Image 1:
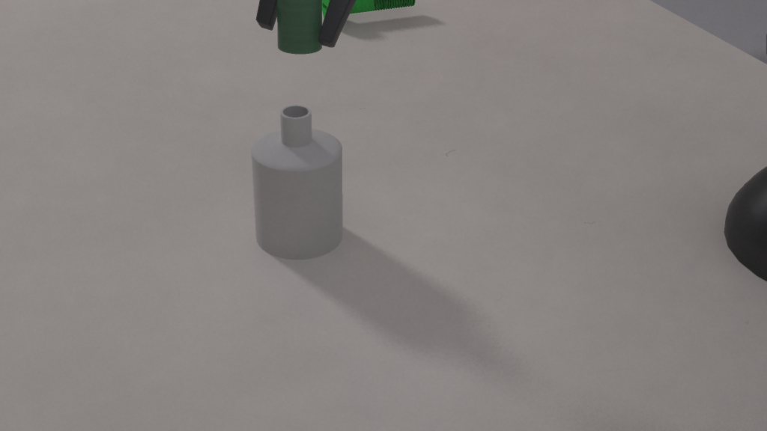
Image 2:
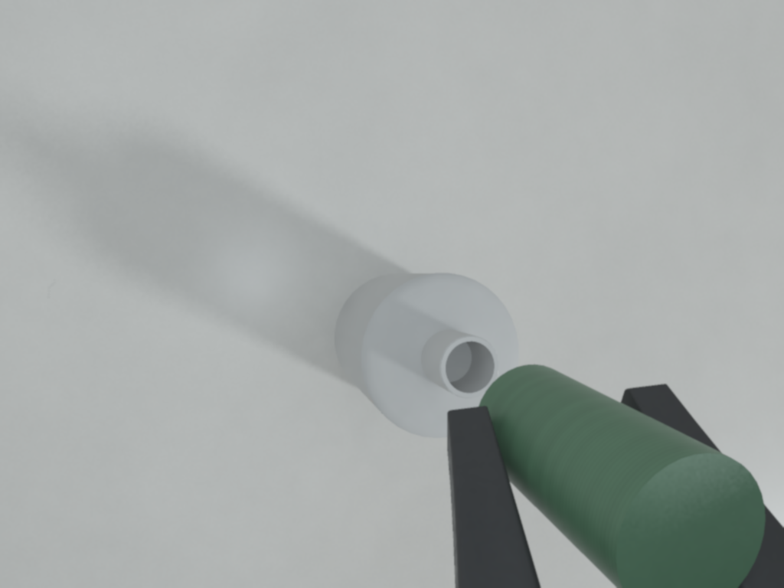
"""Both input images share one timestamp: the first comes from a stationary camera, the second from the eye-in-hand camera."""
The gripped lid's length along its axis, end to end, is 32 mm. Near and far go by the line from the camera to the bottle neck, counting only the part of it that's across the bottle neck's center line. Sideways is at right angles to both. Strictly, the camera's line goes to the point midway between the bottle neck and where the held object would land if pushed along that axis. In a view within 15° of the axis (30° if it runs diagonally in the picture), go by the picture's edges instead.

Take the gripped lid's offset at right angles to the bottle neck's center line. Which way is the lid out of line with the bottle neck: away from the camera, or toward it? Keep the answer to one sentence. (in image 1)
It is out of line away from the camera.
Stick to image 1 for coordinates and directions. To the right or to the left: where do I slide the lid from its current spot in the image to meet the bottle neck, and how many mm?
To the left, 2.2 mm
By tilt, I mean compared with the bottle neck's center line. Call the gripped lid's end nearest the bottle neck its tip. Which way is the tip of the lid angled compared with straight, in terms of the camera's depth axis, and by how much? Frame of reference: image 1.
Toward the camera, 6°
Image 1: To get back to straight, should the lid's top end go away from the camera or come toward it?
Toward
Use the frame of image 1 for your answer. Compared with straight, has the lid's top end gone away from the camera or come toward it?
Away
